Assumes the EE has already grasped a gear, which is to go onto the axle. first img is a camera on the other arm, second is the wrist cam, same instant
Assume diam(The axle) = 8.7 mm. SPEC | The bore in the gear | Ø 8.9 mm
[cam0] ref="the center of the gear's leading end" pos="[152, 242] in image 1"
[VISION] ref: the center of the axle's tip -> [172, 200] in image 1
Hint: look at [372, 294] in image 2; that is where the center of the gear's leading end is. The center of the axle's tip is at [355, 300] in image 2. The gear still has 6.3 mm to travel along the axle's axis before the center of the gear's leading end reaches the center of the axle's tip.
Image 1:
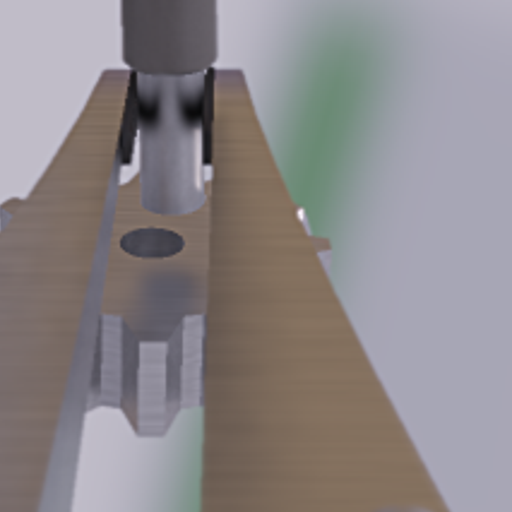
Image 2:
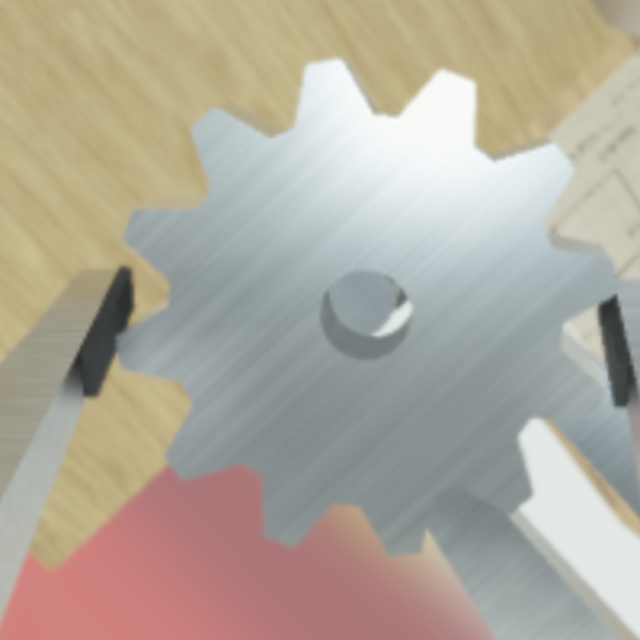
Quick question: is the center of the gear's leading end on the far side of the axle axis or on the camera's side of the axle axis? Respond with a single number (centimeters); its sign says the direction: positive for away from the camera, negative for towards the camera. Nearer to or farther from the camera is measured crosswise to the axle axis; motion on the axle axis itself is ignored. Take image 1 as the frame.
0.0
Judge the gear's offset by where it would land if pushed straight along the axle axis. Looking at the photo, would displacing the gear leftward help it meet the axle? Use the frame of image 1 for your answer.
No
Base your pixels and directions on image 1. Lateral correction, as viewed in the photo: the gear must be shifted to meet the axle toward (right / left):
Right
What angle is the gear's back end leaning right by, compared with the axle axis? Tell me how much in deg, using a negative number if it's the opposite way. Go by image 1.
-2
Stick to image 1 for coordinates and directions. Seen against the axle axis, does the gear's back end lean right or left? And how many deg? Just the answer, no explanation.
Left, 2°
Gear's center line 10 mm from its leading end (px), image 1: [150, 306]
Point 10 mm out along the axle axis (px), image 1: [173, 266]
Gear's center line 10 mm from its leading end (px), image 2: [367, 309]
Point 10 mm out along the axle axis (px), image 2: [347, 318]
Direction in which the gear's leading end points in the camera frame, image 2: [0.00, -0.17, 0.99]
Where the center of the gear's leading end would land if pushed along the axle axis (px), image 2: [376, 284]
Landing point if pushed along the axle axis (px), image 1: [151, 201]
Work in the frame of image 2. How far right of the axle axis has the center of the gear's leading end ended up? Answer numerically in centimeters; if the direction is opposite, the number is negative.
+0.2
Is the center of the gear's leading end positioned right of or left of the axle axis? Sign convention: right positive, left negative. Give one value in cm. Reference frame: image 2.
+0.2
